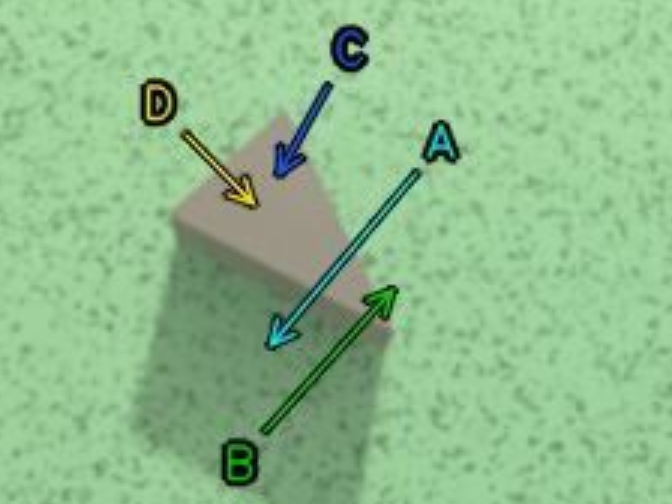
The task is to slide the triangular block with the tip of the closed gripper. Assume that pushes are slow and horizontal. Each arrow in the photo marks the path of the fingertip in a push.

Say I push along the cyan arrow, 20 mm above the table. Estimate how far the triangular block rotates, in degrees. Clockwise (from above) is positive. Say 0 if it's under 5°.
52
